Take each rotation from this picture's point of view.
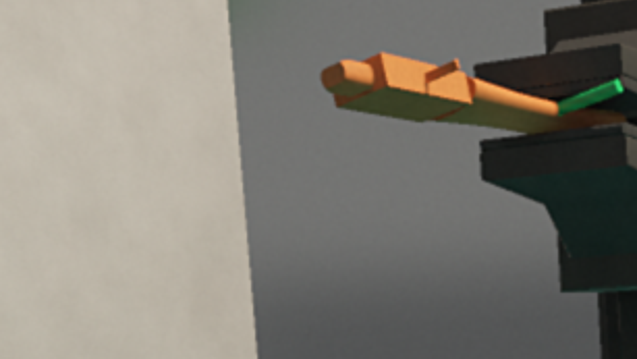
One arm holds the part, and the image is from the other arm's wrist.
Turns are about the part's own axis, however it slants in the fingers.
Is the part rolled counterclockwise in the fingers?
Yes
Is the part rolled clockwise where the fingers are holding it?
No
